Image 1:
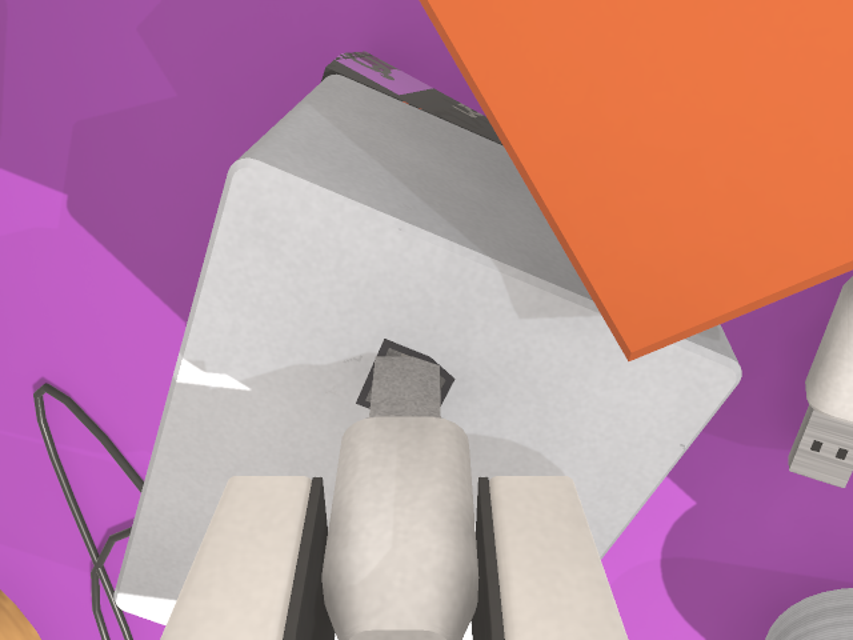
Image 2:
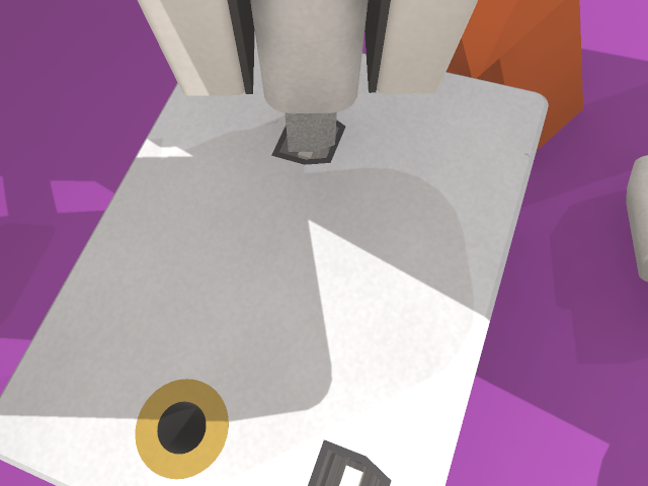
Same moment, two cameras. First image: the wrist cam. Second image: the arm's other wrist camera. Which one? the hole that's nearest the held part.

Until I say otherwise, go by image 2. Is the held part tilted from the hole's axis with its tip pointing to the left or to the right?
Left

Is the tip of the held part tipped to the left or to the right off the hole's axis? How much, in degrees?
6° left

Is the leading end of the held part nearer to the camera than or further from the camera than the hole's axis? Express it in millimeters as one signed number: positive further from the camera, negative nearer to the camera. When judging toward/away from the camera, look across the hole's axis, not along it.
0.7

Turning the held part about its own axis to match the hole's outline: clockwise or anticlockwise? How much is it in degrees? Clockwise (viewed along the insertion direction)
22° clockwise

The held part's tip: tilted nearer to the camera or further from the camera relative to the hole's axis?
Further
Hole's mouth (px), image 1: (406, 386)
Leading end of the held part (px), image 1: (407, 384)
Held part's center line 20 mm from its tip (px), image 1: (403, 512)
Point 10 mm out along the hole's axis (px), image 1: (394, 440)
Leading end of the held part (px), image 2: (311, 130)
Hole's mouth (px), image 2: (310, 137)
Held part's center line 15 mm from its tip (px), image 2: (310, 69)
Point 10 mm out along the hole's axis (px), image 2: (302, 97)
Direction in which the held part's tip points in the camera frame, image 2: [-0.01, 0.36, 0.93]
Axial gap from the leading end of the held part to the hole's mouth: 0.6 mm
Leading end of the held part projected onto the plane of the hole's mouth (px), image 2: (312, 132)
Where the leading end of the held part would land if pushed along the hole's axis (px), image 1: (408, 381)
